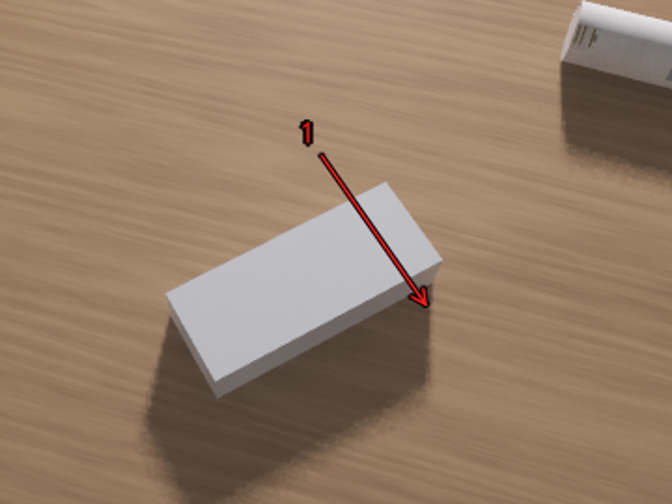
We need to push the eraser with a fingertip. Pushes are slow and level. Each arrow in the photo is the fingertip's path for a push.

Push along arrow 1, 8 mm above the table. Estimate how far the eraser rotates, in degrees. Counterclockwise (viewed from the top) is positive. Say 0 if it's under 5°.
-54
